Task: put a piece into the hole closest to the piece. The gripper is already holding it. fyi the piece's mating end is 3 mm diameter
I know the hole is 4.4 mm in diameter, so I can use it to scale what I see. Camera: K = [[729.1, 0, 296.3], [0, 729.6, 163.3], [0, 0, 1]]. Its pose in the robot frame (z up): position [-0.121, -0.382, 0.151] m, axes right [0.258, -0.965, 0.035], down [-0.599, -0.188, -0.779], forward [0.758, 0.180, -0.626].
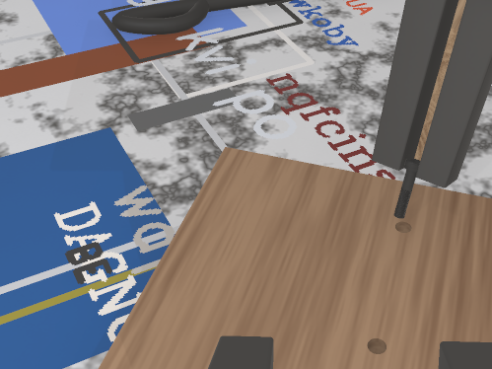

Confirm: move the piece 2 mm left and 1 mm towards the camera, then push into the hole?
Not yet. That move goes the wrong way. Swing the piece's tail end 6 degrees left and 20 degrees towards the camera, pivoting on its tip. Shift the piece 2 mm right and 1 mm towards the camera. Then guide it straight in.

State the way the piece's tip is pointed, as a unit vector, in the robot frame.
[-0.34, 0.09, -0.94]

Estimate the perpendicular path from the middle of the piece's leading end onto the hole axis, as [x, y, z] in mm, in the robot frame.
[-0.5, -1.6, 0.0]

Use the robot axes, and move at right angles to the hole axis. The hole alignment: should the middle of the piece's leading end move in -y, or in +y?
-y

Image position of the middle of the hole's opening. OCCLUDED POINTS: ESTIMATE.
x=403, y=227

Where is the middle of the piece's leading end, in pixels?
x=399, y=216

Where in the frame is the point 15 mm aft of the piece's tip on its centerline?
x=413, y=164

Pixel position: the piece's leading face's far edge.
x=399, y=214

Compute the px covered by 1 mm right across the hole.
3.8

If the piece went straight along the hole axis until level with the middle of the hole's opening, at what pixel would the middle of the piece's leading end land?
x=397, y=224
